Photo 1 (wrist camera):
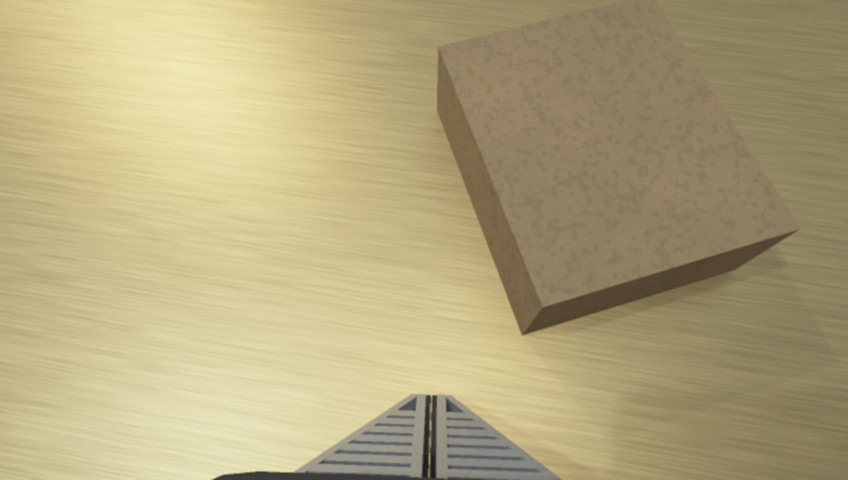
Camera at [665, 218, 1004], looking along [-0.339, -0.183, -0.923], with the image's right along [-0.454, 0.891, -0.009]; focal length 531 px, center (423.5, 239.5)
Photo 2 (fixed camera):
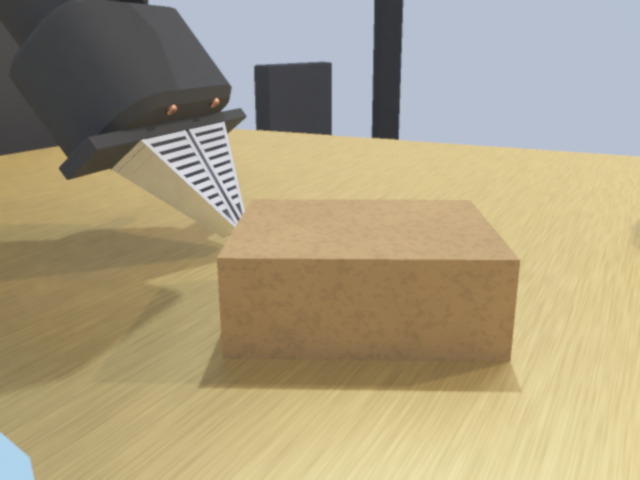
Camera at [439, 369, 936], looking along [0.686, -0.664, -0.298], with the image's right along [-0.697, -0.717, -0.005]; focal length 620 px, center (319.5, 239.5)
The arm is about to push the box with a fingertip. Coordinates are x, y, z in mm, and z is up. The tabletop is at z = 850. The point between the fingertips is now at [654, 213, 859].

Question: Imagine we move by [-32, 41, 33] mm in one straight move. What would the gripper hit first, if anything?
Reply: Nothing

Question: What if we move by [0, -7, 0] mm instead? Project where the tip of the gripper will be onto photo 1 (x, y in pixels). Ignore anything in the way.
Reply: [407, 395]

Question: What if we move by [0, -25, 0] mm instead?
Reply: [347, 364]

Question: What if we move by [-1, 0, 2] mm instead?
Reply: [432, 404]
